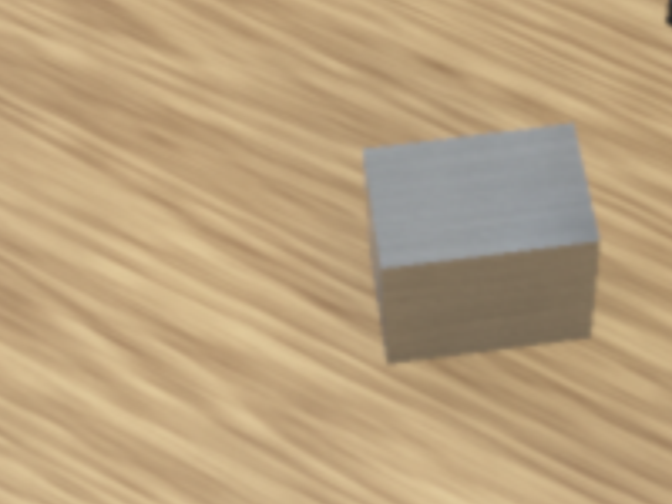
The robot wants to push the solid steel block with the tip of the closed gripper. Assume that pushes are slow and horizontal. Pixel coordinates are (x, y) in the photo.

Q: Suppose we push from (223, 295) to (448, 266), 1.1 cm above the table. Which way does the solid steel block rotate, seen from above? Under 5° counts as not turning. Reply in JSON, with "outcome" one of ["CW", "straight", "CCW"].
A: {"outcome": "straight"}
